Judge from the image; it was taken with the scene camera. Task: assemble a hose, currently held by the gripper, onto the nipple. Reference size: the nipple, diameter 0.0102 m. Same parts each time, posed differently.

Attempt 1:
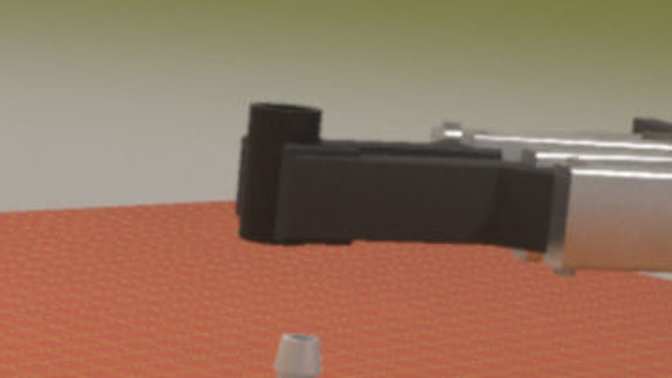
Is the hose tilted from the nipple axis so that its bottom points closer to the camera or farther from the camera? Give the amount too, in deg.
0°

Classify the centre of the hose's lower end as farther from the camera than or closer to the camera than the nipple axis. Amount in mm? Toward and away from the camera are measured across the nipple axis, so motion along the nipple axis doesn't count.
closer, 1.6 mm
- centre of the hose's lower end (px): (274, 240)
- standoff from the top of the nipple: 20.5 mm

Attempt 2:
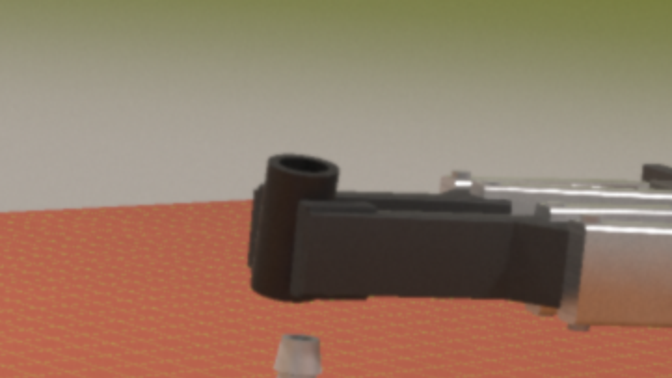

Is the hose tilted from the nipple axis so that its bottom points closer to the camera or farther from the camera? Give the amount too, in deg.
farther, 9°

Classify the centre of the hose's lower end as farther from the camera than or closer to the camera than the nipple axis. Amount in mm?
farther, 2.2 mm
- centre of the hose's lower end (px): (285, 290)
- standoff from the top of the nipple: 9.3 mm

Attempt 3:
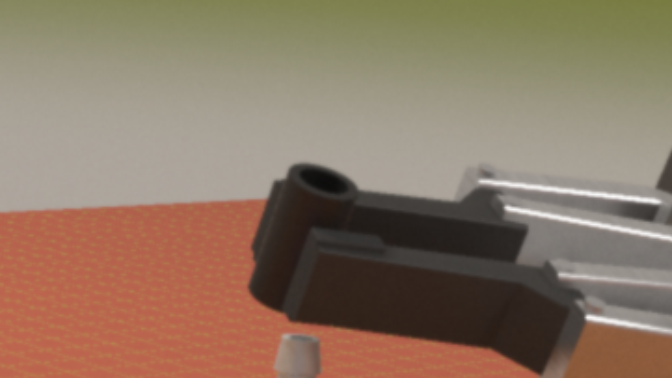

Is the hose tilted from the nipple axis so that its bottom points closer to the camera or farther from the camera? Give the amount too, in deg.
farther, 16°

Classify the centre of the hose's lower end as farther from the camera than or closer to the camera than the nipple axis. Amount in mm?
closer, 3.4 mm
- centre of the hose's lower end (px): (281, 297)
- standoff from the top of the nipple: 8.9 mm

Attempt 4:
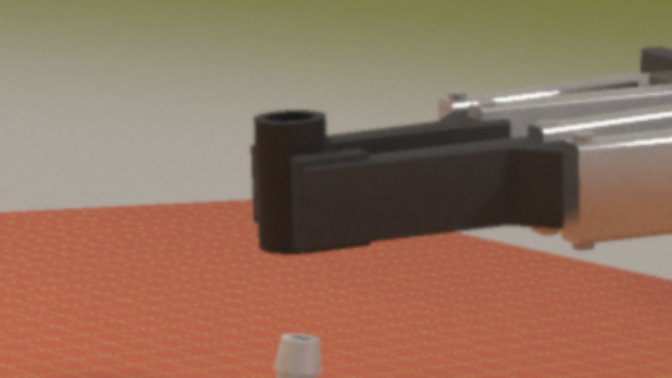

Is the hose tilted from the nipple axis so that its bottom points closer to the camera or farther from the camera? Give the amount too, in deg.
farther, 5°

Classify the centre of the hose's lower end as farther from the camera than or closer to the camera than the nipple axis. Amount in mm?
farther, 4.9 mm
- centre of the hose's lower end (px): (294, 246)
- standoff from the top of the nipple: 18.5 mm

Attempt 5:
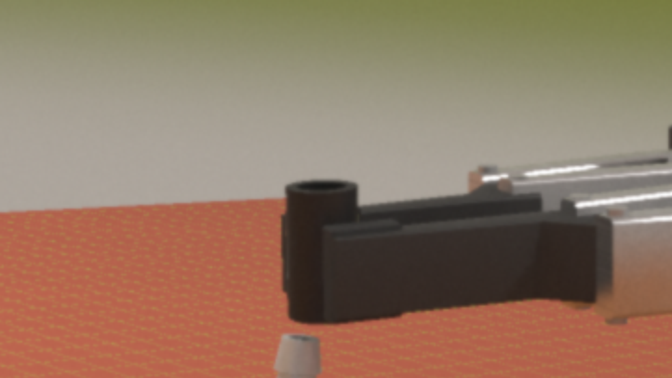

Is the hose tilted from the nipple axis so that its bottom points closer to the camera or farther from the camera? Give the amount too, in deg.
farther, 3°

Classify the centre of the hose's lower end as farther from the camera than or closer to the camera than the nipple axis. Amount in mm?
closer, 0.9 mm
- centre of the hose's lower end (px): (324, 316)
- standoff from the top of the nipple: 5.1 mm

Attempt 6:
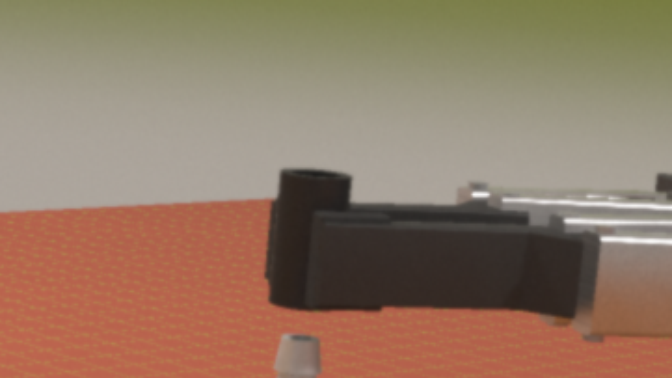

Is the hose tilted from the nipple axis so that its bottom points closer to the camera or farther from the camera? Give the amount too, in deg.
0°

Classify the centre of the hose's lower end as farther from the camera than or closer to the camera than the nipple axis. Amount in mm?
0.0 mm
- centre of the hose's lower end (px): (303, 304)
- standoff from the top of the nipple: 7.1 mm

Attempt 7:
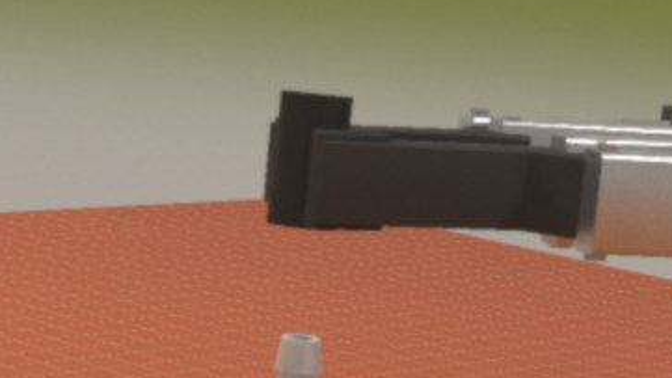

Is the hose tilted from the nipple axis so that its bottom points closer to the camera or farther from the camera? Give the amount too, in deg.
closer, 5°

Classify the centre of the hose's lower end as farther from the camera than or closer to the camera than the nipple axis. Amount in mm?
closer, 0.9 mm
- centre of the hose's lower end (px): (301, 226)
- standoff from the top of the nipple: 23.7 mm

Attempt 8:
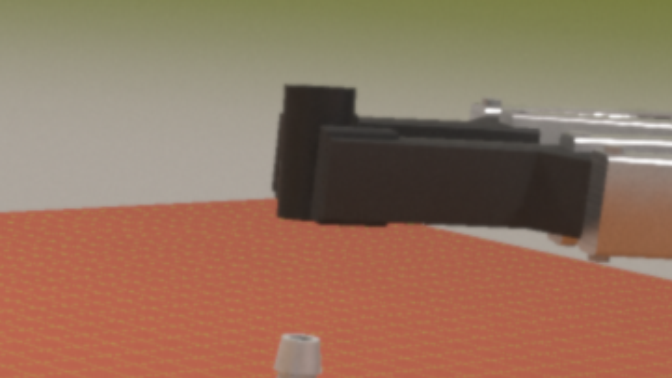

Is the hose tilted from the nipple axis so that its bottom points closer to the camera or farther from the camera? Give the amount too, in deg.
closer, 4°

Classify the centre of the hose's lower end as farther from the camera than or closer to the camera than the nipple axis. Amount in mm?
farther, 2.9 mm
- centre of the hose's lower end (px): (312, 219)
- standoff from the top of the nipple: 24.9 mm
